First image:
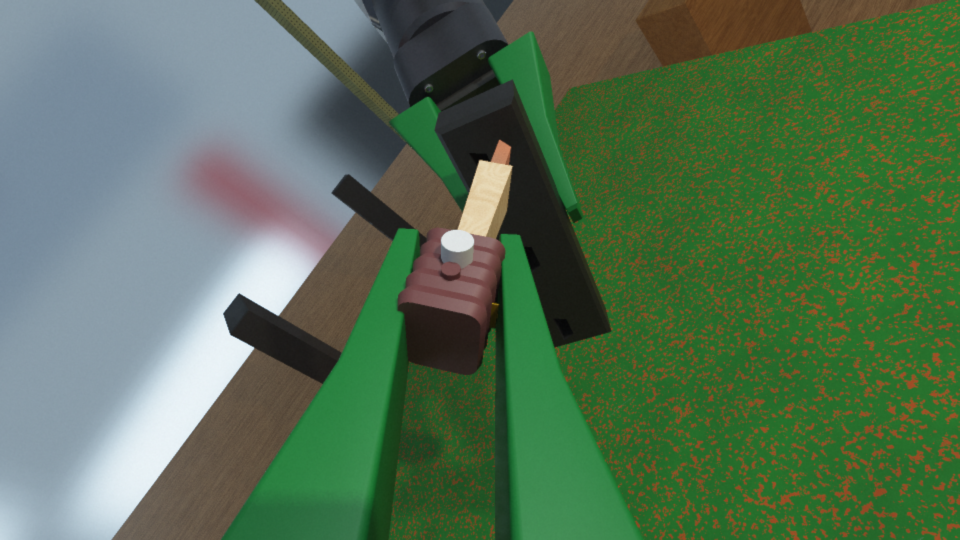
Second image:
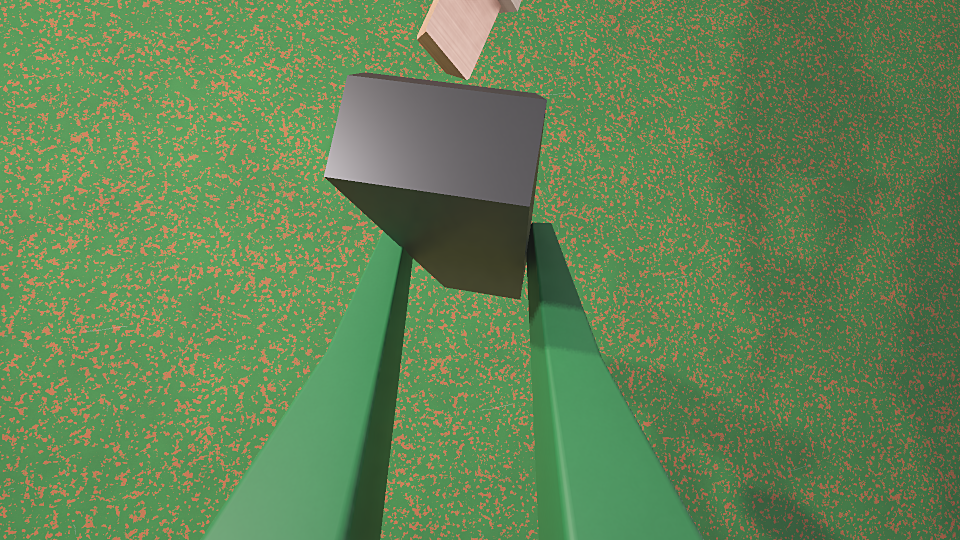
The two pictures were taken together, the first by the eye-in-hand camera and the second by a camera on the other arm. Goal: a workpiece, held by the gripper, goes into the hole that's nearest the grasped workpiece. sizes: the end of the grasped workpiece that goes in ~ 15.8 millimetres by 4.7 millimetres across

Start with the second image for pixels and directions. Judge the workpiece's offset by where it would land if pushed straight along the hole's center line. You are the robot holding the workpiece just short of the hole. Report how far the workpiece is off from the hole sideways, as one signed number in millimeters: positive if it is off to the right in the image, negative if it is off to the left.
-13 mm
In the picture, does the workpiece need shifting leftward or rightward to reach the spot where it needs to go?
It needs shifting rightward.
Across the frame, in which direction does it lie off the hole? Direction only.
left
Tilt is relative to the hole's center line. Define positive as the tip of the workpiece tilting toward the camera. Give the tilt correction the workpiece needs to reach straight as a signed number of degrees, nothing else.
2
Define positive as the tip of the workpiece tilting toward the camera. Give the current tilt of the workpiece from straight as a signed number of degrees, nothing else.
-2
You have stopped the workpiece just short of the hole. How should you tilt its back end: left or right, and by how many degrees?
Left, 12°
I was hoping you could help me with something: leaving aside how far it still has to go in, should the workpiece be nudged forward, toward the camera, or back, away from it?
back
